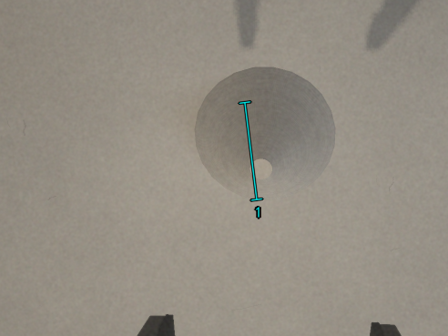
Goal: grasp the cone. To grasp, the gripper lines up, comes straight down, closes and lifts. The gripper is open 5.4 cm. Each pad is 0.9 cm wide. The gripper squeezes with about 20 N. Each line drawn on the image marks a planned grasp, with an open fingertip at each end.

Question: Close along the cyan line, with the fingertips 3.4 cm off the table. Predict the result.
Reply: It slips out of the fingers as they lift.
